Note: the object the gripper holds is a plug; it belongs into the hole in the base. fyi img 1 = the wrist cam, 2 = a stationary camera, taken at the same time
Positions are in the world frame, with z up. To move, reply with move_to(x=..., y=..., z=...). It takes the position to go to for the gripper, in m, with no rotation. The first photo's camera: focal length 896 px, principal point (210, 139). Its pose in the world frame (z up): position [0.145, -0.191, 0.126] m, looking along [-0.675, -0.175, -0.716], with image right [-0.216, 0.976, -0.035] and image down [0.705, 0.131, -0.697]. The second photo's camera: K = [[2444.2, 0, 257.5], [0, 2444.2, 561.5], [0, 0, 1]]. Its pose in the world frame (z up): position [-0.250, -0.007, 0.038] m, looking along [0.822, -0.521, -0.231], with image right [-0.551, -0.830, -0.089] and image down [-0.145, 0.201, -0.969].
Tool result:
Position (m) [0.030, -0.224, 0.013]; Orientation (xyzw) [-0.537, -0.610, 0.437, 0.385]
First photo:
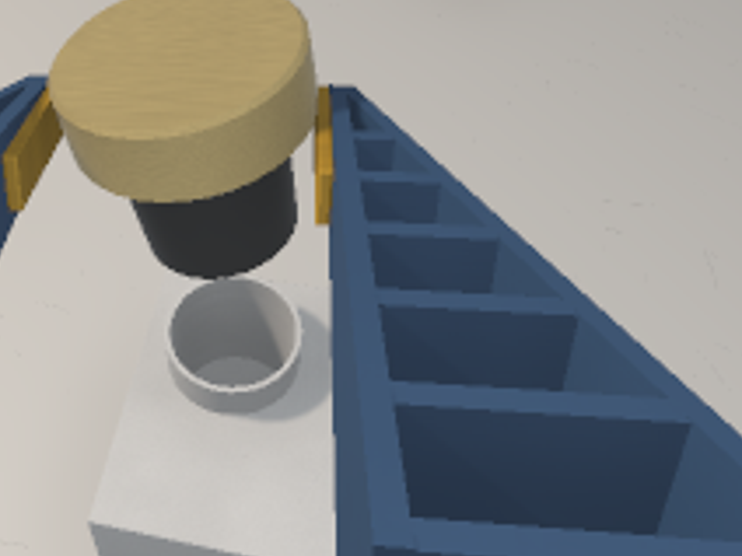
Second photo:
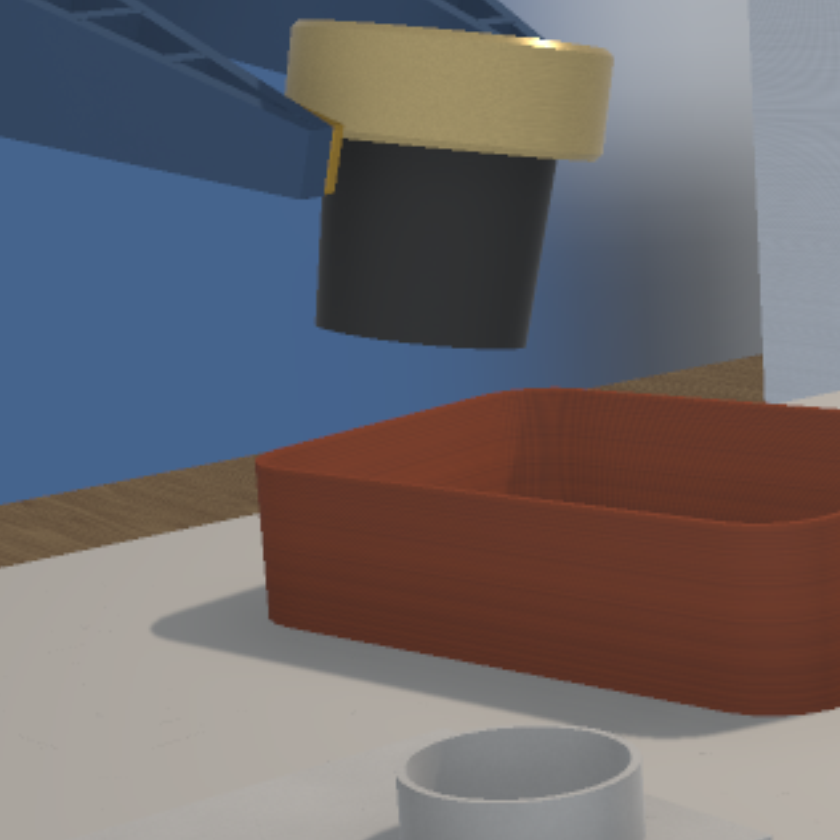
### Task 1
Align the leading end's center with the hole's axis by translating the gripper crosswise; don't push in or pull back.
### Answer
move_to(x=0.016, y=-0.226, z=0.013)
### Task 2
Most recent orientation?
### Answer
[-0.537, -0.610, 0.437, 0.385]
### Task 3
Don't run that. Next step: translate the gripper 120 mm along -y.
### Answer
move_to(x=0.030, y=-0.344, z=0.013)
